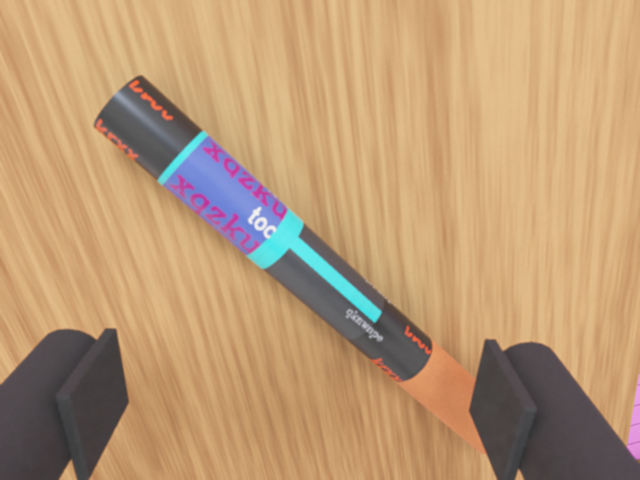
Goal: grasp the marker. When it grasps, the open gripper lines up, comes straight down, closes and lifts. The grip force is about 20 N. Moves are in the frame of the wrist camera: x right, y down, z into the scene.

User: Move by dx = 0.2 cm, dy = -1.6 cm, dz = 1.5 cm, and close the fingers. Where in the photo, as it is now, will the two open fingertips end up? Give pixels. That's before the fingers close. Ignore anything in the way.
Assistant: (157, 282) and (461, 291)

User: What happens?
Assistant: The fingers miss it, and close on air.
